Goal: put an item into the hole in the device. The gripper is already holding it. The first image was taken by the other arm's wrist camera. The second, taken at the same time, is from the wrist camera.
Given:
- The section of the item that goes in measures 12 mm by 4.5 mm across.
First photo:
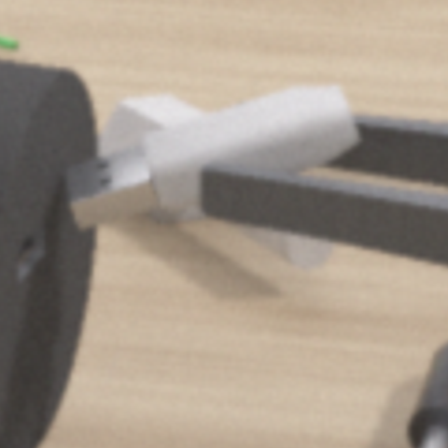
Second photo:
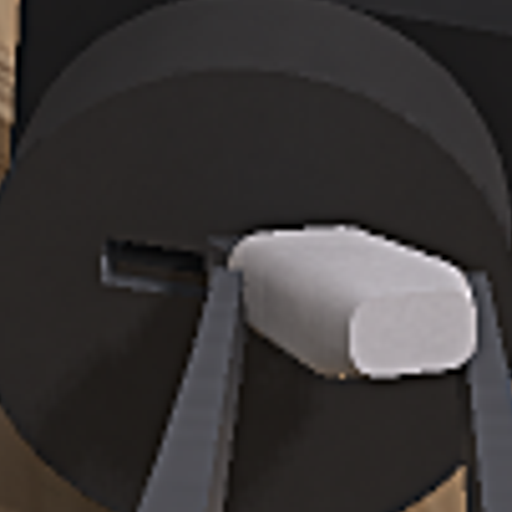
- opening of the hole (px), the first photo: (32, 249)
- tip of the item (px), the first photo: (71, 199)
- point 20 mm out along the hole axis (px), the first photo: (176, 275)
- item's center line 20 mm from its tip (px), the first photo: (208, 157)
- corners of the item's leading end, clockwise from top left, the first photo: (63, 168), (74, 195), (79, 231), (68, 203)
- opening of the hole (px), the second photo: (164, 270)
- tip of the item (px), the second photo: (265, 257)
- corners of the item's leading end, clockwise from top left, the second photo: (204, 238), (323, 228), (325, 274), (206, 285)
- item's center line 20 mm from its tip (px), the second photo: (329, 289)
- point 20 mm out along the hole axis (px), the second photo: (138, 379)
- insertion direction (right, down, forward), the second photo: [0.05, -0.53, 0.85]
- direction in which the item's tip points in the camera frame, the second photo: [-0.28, -0.20, 0.94]
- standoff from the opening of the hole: 2.7 mm
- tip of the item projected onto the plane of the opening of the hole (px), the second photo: (267, 244)
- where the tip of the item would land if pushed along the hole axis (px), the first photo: (53, 196)

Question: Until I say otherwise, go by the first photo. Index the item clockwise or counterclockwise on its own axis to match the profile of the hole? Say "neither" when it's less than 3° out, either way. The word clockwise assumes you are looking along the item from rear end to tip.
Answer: clockwise

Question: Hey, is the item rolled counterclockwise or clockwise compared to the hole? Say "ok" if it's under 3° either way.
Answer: counterclockwise

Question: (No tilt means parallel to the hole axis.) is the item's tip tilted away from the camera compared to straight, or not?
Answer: no

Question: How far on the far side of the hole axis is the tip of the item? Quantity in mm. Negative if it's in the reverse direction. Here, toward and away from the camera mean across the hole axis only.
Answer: 7.3

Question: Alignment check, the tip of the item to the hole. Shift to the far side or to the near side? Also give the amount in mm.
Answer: 7.3 mm to the near side

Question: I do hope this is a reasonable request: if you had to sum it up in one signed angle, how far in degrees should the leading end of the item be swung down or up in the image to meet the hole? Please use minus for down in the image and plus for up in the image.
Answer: +27°

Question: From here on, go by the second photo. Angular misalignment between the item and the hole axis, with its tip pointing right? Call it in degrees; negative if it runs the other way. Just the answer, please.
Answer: -15
